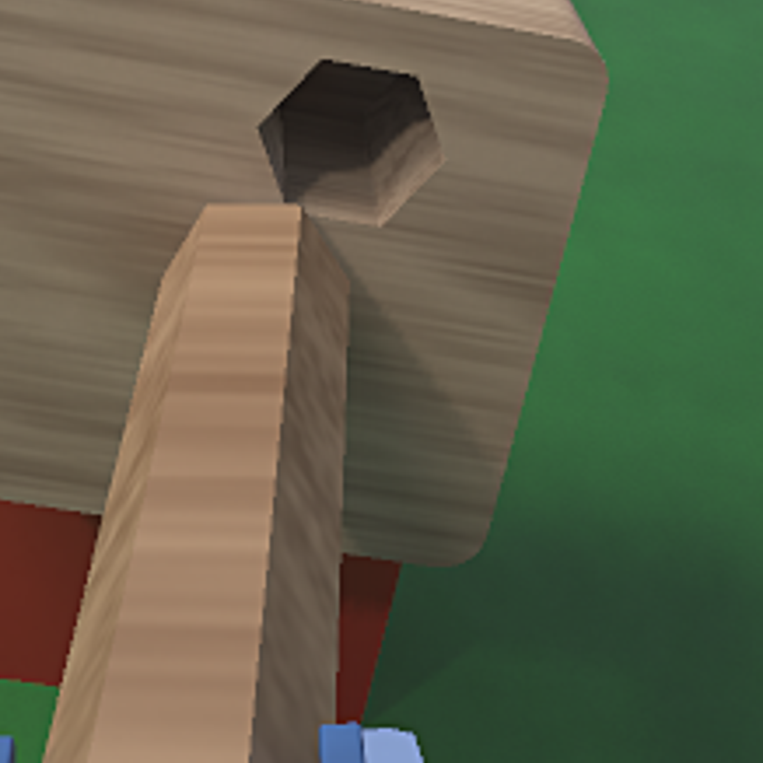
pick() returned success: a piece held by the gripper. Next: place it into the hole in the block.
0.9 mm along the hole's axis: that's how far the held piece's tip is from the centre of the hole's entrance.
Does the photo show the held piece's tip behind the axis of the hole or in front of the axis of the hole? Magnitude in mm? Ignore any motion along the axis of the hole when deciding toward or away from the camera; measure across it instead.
behind, 11.9 mm
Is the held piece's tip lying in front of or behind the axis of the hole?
behind
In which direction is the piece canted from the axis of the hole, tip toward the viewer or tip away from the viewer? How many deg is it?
away, 1°
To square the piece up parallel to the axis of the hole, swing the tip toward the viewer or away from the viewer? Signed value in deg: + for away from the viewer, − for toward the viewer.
-1
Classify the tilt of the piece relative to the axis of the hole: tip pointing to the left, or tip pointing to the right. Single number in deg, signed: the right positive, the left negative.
5
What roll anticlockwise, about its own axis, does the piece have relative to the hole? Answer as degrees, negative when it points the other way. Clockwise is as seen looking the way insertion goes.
13
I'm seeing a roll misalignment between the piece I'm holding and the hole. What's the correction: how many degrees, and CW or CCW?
13° CW
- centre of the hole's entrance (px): (351, 143)
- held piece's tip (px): (255, 280)
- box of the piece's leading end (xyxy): [167, 204, 343, 354]
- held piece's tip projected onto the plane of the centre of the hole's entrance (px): (255, 274)
